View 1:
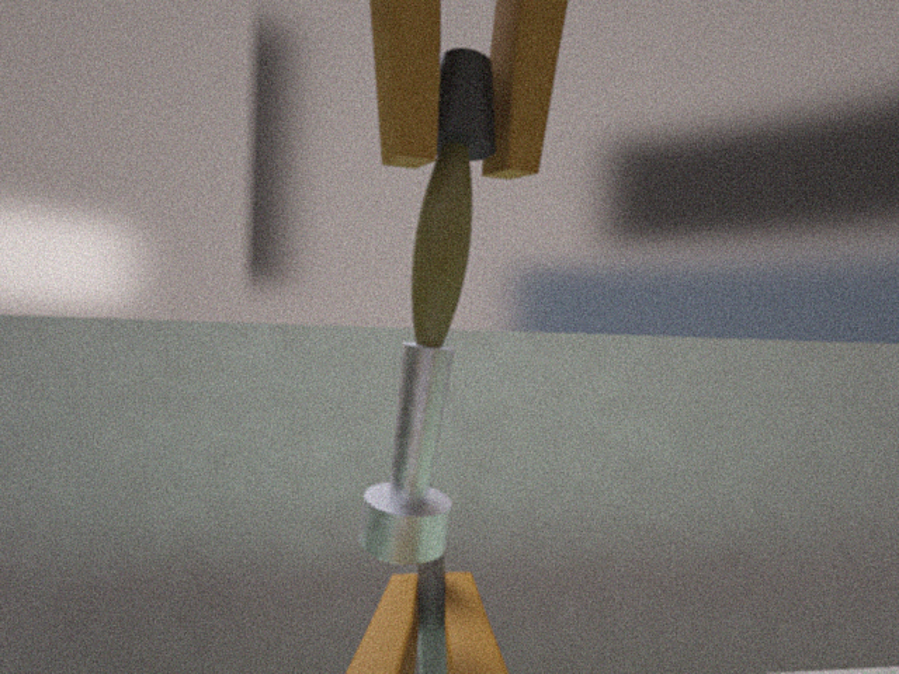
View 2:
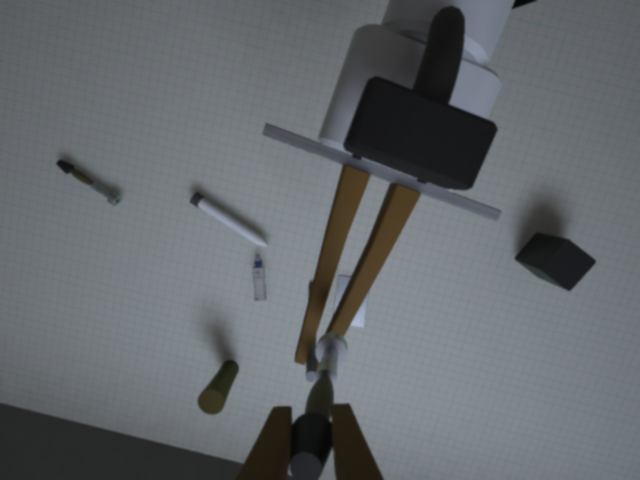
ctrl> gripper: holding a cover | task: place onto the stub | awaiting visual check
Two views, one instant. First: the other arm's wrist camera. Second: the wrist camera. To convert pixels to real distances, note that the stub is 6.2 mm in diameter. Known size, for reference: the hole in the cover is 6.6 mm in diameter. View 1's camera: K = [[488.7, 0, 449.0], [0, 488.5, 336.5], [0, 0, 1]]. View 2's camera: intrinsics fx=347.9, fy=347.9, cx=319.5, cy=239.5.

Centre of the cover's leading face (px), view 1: [402, 542]
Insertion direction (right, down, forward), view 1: [0.03, 1.00, 0.01]
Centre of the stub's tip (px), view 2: [311, 376]
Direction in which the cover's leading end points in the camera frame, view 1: [-0.13, 0.99, 0.04]
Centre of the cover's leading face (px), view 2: [332, 346]

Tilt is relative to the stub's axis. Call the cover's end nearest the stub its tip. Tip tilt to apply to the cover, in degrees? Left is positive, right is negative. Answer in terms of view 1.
-9°

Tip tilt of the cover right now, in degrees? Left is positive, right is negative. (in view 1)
+9°
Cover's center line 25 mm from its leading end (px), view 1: [420, 404]

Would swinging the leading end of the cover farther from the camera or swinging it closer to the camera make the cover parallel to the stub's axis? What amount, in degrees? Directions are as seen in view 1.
3 degrees closer

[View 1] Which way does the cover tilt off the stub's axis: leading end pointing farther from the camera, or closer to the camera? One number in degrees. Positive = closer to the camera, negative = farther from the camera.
-3
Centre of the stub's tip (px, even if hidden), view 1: [429, 512]

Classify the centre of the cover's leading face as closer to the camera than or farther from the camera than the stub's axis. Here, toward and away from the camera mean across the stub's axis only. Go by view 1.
Closer

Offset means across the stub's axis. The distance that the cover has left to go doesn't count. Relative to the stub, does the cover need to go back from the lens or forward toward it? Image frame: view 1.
Back from the lens, 20.2 mm.
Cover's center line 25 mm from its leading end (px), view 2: [327, 368]
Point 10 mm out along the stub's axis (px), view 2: [311, 388]

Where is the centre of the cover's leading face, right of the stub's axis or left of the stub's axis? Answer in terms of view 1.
Left
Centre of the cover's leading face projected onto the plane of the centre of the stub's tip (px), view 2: [332, 344]
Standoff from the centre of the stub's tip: 2.3 mm
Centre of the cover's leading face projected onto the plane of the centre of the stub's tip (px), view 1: [402, 555]

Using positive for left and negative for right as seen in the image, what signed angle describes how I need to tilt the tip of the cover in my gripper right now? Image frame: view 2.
8°
